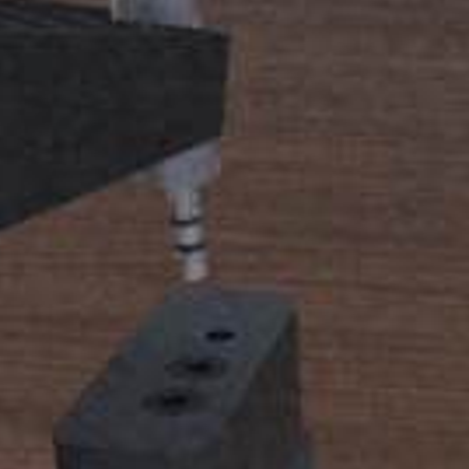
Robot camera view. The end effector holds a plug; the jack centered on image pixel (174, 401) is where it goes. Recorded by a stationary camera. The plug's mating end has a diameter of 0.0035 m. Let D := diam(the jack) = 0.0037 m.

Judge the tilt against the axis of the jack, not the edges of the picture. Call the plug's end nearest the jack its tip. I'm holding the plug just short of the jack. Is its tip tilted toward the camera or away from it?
Away from the camera.
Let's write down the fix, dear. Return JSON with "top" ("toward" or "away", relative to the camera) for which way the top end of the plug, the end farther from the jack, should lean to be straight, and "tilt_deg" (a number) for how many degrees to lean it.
{"top": "away", "tilt_deg": 4.0}
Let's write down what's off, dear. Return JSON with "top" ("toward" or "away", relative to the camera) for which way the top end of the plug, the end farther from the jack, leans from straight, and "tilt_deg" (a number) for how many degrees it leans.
{"top": "toward", "tilt_deg": 4.0}
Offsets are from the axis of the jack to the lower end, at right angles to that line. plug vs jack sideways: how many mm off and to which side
3.5 mm, right
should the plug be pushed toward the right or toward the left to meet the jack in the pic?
toward the left
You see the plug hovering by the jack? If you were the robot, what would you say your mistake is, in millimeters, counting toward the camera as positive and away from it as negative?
-2.8 mm
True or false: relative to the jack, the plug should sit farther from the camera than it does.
False
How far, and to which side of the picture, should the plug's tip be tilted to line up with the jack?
4.9° to the left
